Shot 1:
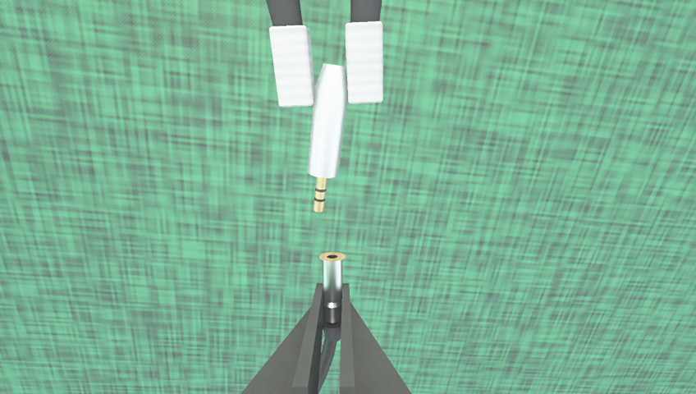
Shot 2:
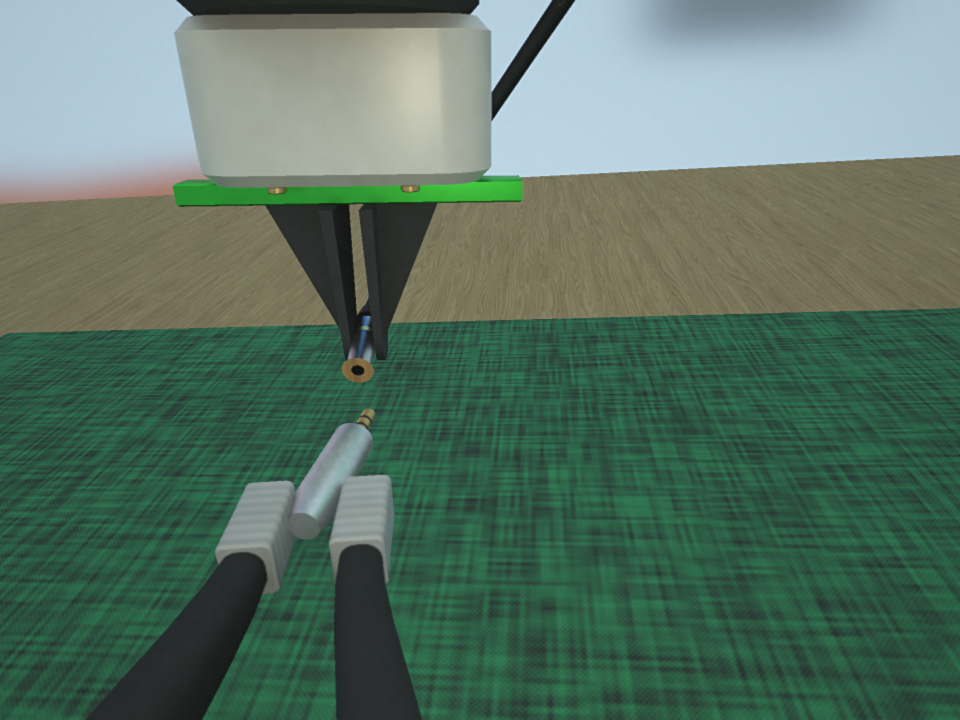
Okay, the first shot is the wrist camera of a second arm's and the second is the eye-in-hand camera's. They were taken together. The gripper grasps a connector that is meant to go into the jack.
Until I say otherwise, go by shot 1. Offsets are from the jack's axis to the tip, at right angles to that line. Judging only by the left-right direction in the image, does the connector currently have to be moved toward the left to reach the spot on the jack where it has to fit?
No
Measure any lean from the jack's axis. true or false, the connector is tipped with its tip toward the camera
false
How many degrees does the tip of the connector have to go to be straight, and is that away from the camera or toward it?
15°, toward the camera
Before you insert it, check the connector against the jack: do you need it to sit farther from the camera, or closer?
Closer
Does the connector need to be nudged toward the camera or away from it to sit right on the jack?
Toward it
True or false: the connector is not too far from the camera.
False
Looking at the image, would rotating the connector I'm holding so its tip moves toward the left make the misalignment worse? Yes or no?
Yes
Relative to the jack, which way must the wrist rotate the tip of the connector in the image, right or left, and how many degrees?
Right, 7 degrees
